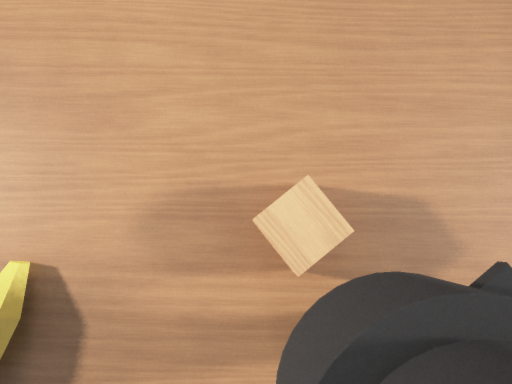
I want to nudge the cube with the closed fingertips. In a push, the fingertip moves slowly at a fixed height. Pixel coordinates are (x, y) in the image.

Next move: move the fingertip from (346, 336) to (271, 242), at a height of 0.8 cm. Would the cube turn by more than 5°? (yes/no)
yes
